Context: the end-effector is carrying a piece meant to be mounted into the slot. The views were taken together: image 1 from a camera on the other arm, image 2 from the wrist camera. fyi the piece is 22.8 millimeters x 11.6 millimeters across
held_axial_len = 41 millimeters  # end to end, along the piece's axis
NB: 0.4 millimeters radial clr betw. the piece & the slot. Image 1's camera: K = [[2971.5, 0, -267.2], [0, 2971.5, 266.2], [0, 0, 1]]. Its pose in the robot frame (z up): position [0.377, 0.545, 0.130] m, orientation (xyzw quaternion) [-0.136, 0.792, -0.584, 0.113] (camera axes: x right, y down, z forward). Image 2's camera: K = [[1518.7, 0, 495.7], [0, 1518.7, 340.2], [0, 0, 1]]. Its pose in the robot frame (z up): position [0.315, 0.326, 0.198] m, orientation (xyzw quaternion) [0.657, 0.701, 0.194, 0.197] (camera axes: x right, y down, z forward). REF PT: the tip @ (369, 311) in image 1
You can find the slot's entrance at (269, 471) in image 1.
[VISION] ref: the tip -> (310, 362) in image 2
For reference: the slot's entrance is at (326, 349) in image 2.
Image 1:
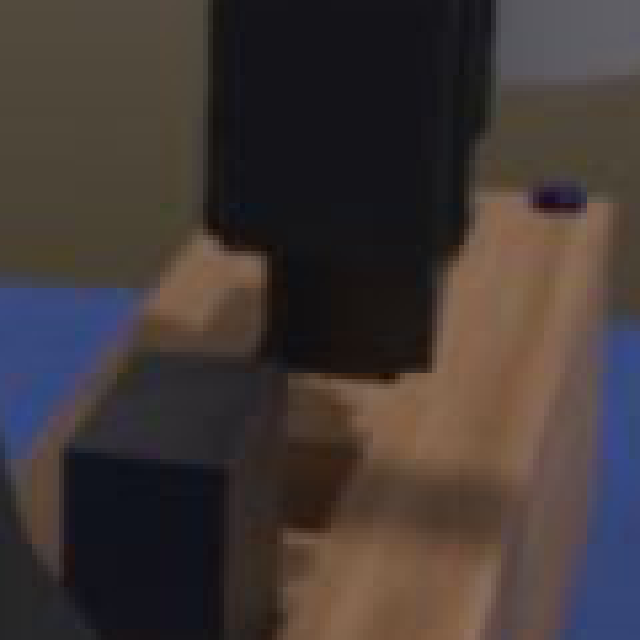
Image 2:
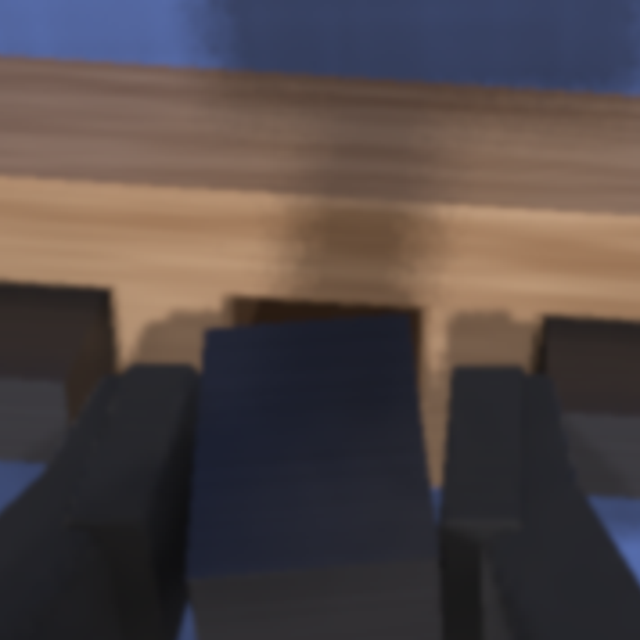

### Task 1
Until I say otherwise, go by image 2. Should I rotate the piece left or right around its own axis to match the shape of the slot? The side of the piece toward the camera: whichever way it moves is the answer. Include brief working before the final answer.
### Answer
Across its tip, its midline runs from (209, 370) to (410, 355)
Matched to the slot, that would run from (209, 364) to (410, 360)
So it's rolled about 4° left
Answer: Right
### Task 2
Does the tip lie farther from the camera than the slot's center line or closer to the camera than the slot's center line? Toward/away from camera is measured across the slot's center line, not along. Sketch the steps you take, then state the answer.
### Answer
Image 2: tip at (310, 362), slot at (326, 349)
Image 1: tip at (369, 311), slot at (269, 471)
Let g be the gap along the axis, d the offset away from image 2's camera, and s the offset to the right in image 2
s ≈ -1.4 mm
In image 2 it looks 1.8 mm out along the axis: 0.55 g + 0.84 d + 0.01 s = 1.8
In image 1 it looks 13.7 mm out along the axis: 0.93 g + 0.12 d - 0.33 s = 13.7
Solving: g = 15.2 mm, d = -7.8 mm
Answer: Closer
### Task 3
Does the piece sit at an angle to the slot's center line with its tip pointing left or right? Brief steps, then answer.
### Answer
Tip at (310, 362)
30 mm back along its center line: (316, 536)
If it were straight, that would be at (272, 530)
The difference has a component of 44.7 px right
At about 10.31 px/mm, that's 44.7 / 10.31 = 4.3 mm
Its rear end leans asin(4.3 / 30) = 8° that way, so its tip points left
Answer: Left
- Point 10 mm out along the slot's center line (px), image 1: (273, 361)
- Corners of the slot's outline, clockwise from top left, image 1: (224, 419), (365, 433), (319, 530), (167, 512)
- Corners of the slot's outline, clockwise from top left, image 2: (229, 300), (422, 312), (419, 396), (233, 384)
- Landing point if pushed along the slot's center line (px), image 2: (326, 295)
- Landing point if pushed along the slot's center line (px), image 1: (362, 481)
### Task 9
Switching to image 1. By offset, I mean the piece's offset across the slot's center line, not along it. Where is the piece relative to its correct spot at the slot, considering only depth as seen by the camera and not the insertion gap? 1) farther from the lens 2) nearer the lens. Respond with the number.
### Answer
2
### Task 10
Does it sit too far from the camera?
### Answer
No.
